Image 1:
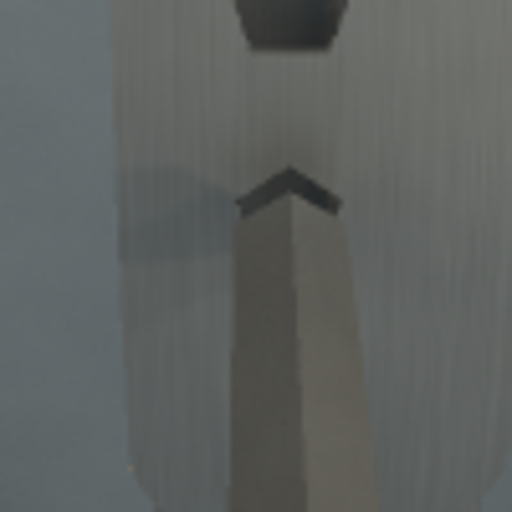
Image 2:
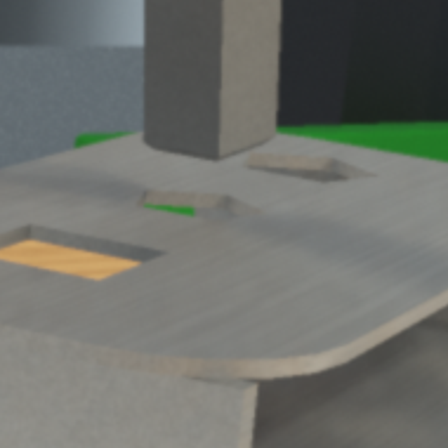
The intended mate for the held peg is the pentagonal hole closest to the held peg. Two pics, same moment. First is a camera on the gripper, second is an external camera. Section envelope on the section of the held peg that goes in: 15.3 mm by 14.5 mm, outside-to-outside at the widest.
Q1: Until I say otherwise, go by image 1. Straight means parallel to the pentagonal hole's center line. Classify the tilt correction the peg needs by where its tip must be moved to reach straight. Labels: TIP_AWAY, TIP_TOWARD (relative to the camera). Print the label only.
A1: TIP_AWAY
